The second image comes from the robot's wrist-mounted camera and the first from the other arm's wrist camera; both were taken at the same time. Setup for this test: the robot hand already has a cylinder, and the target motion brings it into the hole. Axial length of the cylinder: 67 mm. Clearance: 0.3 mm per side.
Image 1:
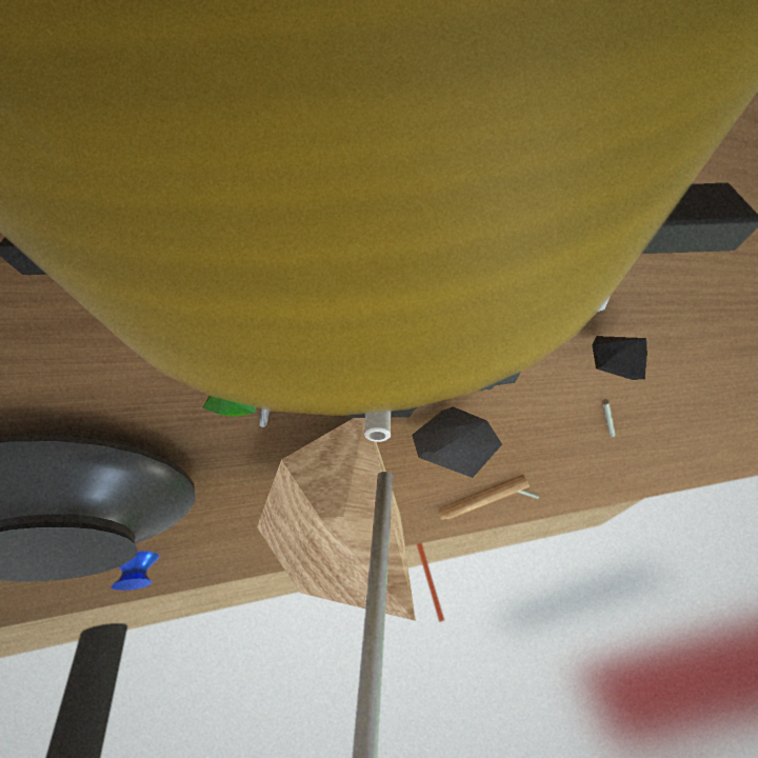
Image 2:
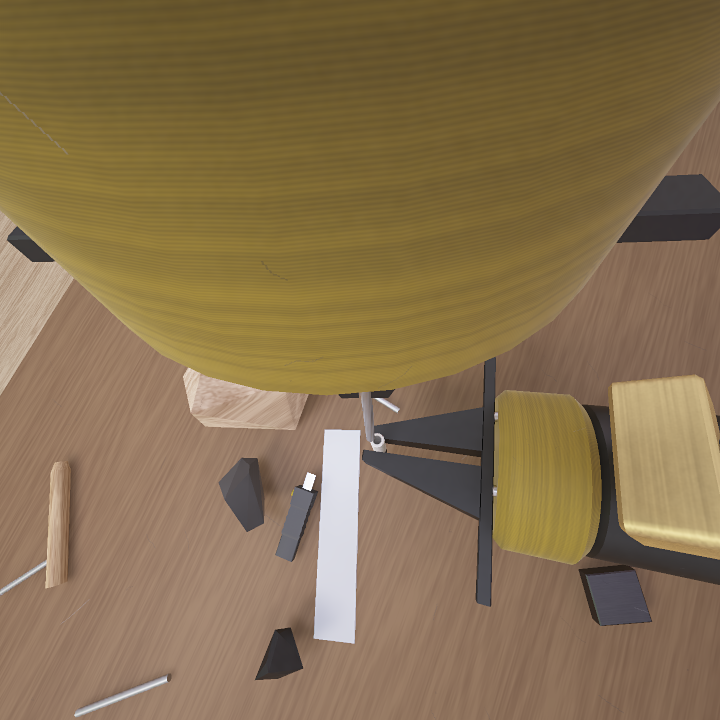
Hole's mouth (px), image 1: [377, 435]
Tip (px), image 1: [385, 475]
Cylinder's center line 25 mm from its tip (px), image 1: [377, 579]
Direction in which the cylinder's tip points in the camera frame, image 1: [0.08, -0.73, 0.68]
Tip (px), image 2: [370, 437]
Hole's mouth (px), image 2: [377, 440]
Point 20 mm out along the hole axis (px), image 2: [373, 428]
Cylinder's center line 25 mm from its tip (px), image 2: [368, 419]
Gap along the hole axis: 11.1 mm
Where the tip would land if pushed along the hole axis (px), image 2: [372, 443]
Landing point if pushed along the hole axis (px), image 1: [385, 439]

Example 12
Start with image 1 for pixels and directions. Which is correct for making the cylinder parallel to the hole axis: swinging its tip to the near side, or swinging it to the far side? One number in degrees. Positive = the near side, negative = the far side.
3

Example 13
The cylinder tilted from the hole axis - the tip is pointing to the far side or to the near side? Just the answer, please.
Far side

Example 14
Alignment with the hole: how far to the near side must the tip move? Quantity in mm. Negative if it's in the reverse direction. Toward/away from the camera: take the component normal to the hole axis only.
1.8

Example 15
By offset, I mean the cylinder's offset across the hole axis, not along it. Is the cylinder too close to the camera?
No.

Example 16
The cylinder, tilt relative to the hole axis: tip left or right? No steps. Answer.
Right

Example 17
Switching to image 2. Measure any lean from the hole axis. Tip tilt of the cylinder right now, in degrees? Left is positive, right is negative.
+5°

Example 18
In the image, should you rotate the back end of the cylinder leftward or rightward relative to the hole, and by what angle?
Leftward, 5°
